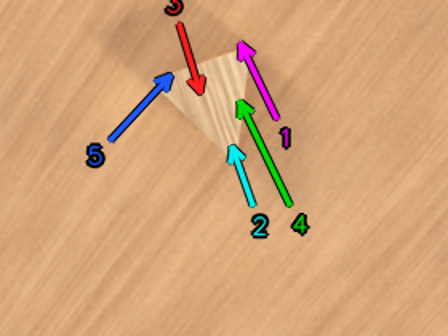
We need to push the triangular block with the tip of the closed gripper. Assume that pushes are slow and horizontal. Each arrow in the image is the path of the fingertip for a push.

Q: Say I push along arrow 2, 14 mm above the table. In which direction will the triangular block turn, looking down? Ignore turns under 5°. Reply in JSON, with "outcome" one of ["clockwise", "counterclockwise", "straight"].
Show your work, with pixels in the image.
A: The push goes from [252, 204] to [232, 147].
In the image, it goes mostly up.
The center of mass is at [214, 95].
The push's line passes through the center of mass.
Pushing up, through the center of mass, slides it with almost no turn.
Answer: {"outcome": "straight"}
